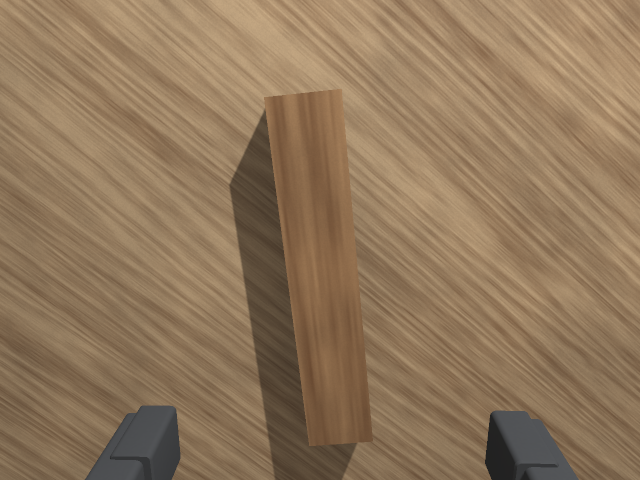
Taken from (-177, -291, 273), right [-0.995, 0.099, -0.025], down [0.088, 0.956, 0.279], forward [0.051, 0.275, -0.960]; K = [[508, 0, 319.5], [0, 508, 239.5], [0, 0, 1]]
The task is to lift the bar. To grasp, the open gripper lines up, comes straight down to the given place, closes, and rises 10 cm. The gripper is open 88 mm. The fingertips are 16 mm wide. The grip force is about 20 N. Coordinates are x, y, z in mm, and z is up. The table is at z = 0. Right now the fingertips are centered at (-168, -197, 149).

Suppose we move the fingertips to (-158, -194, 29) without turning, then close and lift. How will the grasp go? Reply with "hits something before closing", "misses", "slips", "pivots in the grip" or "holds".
misses

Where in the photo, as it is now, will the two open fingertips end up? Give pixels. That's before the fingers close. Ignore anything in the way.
(229, 290) and (400, 291)

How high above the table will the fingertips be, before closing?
29 mm

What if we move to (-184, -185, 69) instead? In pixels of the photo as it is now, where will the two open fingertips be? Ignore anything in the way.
(272, 336) and (472, 339)

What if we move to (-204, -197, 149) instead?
(304, 424) and (618, 429)
